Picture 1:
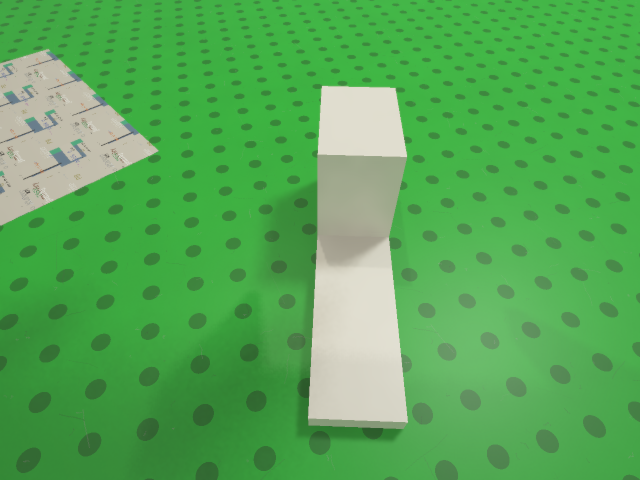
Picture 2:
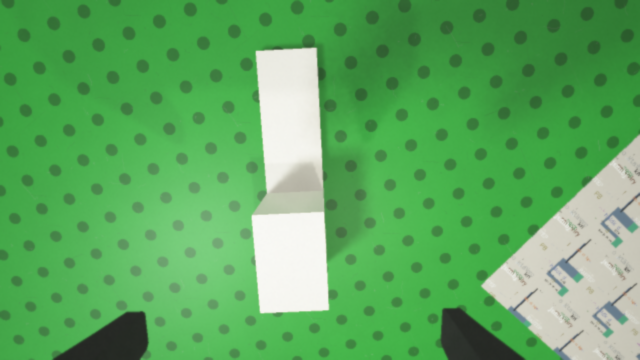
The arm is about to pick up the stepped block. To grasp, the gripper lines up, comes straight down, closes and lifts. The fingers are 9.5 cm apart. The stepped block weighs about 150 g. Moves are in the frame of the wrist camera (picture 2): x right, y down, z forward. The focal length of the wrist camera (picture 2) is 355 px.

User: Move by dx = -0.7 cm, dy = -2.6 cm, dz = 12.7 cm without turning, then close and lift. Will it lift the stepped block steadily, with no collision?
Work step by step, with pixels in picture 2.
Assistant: Open fingertips: (228, 212) and (367, 210)
Their height above the table: 1.0 cm
Way in: clear.
The fingers overlap it by 5.3 cm from their tips.
Width at the pads: 3.8 cm
Once gripped, the pads press on it head-on.
Weight: about 150 g
Center of mass: (294, 217), 0.1 cm horizontally from the middle of where it's gripped
The pads can hold that.
Answer: Yes

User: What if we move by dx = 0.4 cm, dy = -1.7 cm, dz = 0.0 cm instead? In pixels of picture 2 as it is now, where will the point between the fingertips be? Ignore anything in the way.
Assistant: (307, 274)

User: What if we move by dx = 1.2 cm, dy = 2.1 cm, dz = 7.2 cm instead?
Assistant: (327, 309)
